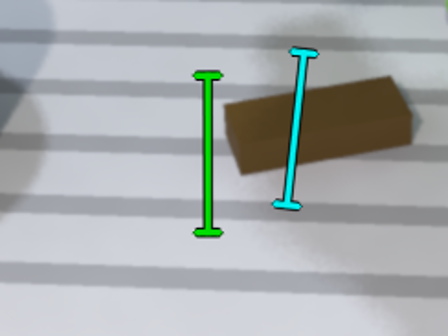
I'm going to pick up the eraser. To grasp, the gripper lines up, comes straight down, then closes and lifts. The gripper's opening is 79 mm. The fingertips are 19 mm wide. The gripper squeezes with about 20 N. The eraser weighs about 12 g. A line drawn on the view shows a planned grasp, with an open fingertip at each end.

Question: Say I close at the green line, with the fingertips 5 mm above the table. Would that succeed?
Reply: No
